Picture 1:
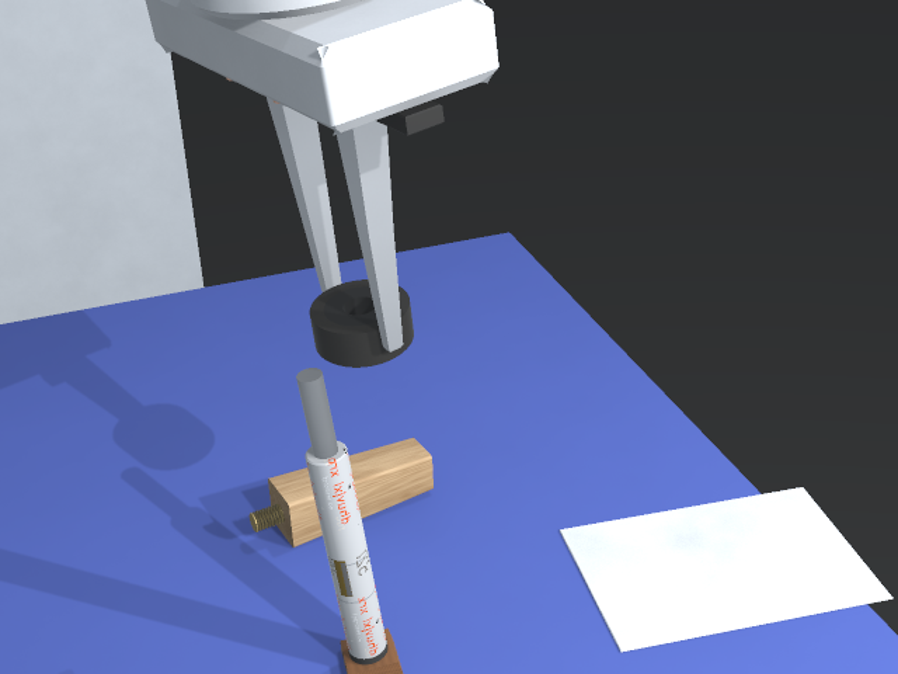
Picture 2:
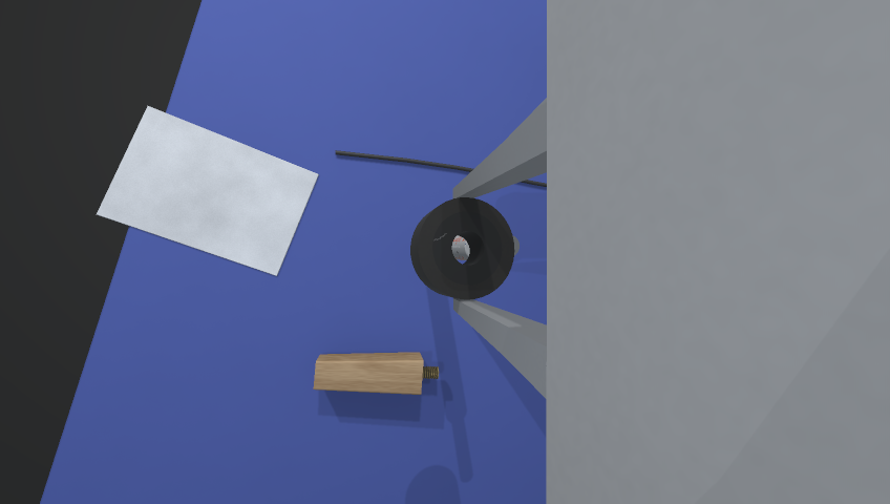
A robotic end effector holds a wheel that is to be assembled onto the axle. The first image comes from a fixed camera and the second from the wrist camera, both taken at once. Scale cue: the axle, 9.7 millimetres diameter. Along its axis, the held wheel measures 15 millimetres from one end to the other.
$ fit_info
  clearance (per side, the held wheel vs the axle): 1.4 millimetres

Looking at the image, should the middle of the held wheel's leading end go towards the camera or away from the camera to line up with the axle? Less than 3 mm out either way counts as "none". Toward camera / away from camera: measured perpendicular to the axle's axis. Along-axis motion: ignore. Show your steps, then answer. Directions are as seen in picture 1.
Picture 1: leading end at (364, 340), axle at (309, 375)
Picture 2: leading end at (455, 250), axle at (509, 245)
Let g be the gap along the axis, d the offset away from picture 1's camera, and s the offset to the right in picture 1
s ≈ 22.5 mm
In picture 1 it looks 8.4 mm out along the axis: 0.86 g + 0.52 d - 0.01 s = 8.4
In picture 2 it looks 1.4 mm across the axis (down is positive): 0.9 d - 0.43 s = 1.4
Solving: g = 2.6 mm, d = 12.3 mm
So: Towards

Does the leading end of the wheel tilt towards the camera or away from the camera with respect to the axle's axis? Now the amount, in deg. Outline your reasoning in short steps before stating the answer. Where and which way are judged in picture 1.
If it were straight, the wheel would be seen about 60° from end-on
It's seen about 57° from end-on
Its rear end leans 60 - 57 = 3° towards the camera, so its leading end points away from the camera
So: Away, 3°

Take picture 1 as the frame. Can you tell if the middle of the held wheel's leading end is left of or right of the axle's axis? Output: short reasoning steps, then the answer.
Leading end at (364, 340), axle at (309, 375)
Gap along the axis ≈ 2.8 mm
Pushed straight on, it lands at (366, 346)
Its miss has a component of 61.2 px right
Scale that way ≈ 2.72 px/mm
Offset = 61.2 / 2.72 = 22.5 mm
So: Right
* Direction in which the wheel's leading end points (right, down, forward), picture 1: [0.09, 0.83, 0.55]
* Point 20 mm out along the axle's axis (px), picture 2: (534, 245)
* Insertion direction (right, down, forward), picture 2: [-0.28, -0.01, 0.96]
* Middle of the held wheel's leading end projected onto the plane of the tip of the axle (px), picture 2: (453, 250)
